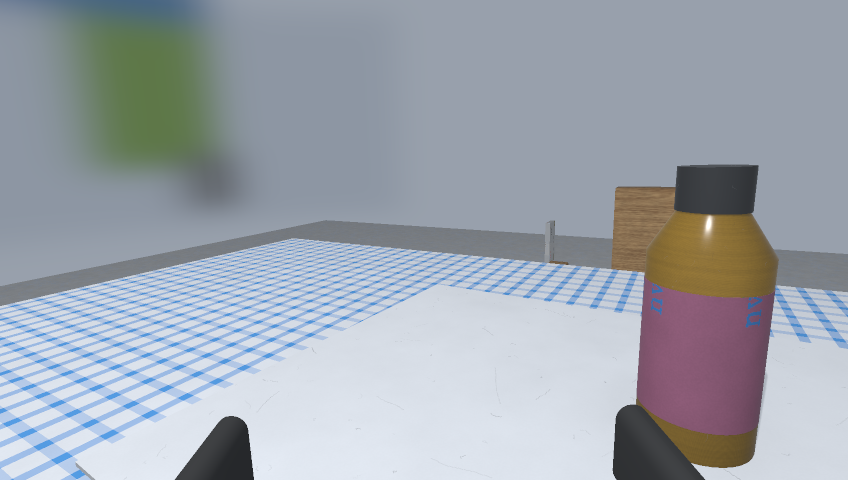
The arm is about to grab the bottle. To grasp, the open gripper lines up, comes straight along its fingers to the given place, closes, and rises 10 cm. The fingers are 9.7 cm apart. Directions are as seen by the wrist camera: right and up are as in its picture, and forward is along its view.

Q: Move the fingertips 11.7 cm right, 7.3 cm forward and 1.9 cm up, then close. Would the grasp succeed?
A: Yes.

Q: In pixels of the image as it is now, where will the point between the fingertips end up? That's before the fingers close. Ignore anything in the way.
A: (700, 324)
